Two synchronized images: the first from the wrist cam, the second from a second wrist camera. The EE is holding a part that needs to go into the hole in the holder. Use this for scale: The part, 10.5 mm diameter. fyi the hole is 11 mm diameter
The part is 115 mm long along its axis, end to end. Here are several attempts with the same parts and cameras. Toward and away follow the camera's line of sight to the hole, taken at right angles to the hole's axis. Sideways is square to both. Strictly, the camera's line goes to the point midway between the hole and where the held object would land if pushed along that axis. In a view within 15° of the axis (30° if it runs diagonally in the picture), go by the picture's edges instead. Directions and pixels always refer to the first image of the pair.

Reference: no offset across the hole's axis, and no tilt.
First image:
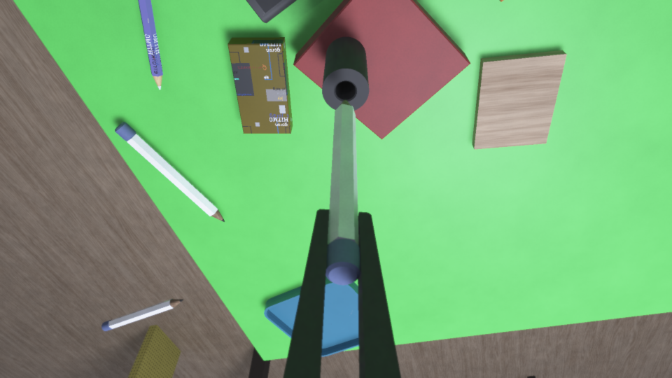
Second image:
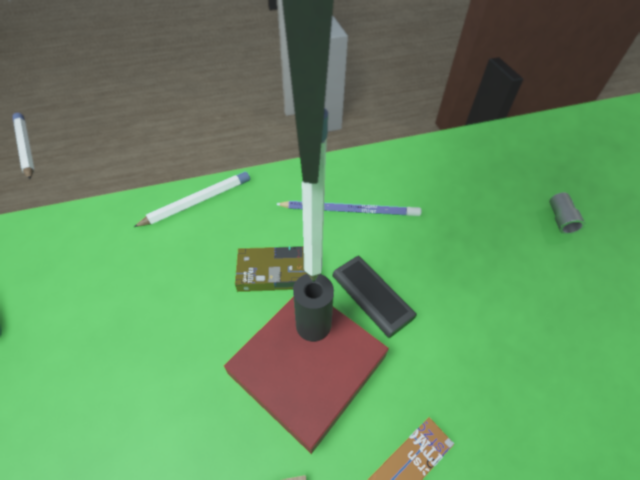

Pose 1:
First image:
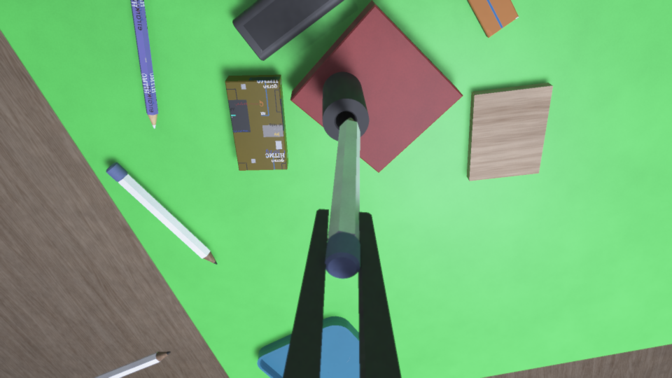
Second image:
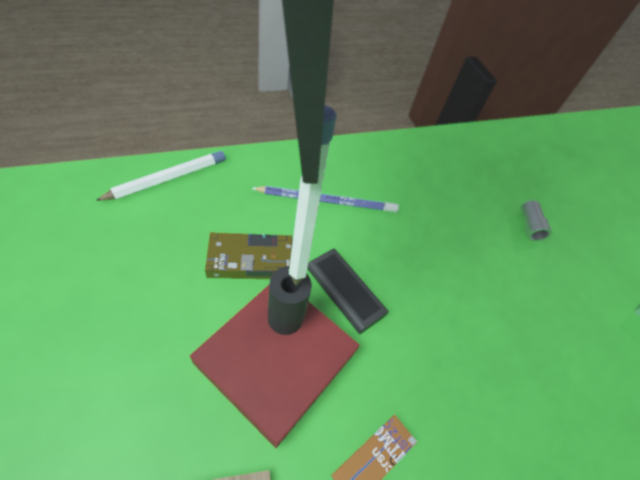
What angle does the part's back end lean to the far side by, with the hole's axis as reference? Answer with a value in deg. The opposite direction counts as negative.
-1
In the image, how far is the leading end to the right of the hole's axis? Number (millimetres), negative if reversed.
2.7

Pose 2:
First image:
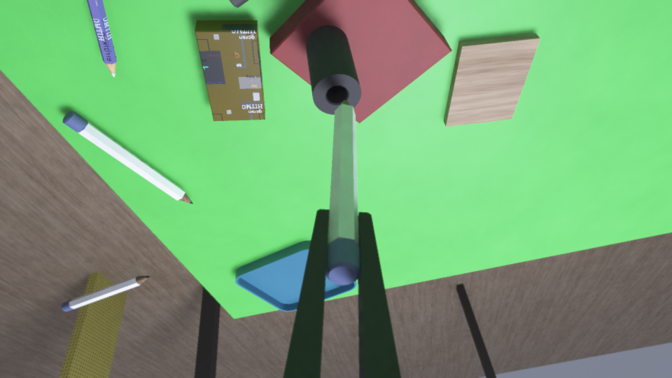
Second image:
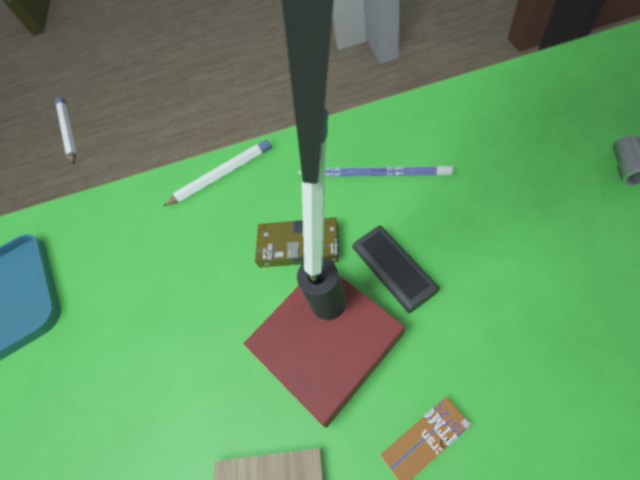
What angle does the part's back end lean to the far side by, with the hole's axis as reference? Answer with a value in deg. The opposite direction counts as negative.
-12
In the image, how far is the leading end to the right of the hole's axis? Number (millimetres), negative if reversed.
3.7

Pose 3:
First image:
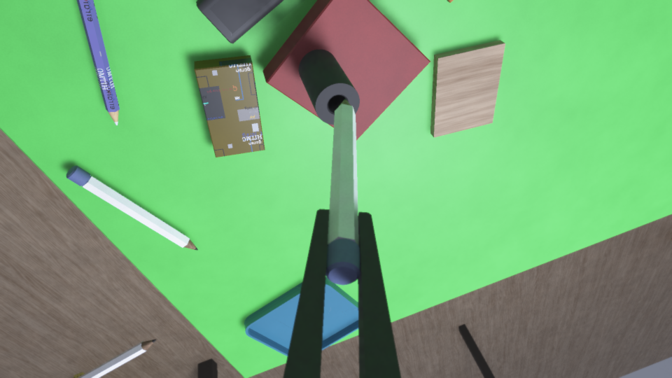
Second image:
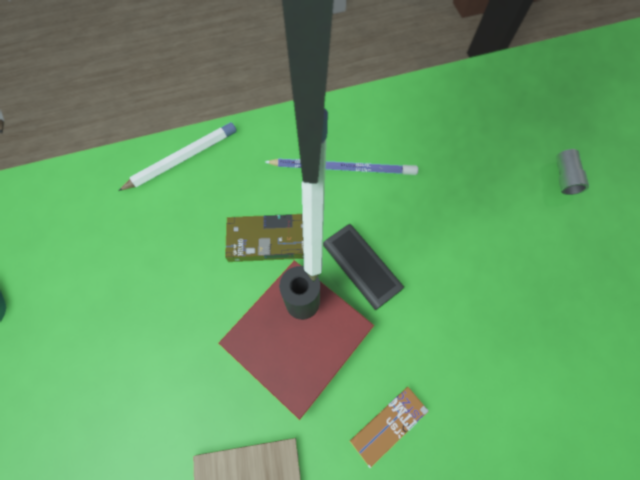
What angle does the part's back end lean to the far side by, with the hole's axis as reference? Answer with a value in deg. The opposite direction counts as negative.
-9
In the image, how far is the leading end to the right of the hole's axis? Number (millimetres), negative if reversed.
4.7

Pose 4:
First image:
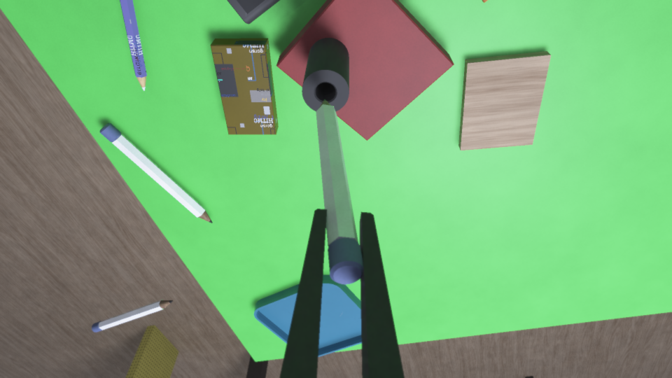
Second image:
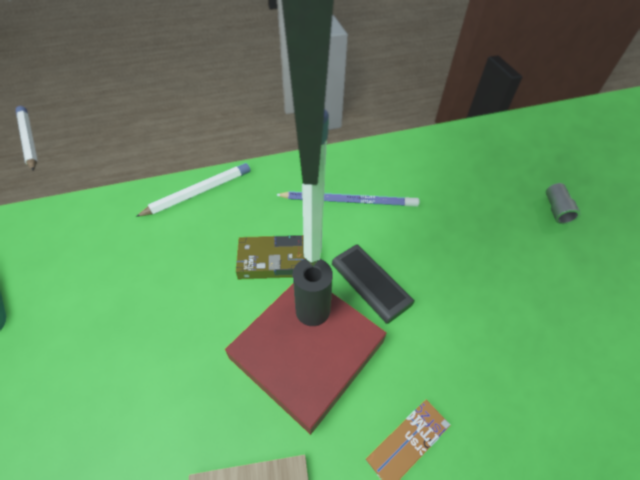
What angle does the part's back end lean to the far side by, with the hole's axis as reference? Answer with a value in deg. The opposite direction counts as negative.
-1
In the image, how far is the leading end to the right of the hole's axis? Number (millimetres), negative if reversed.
0.0
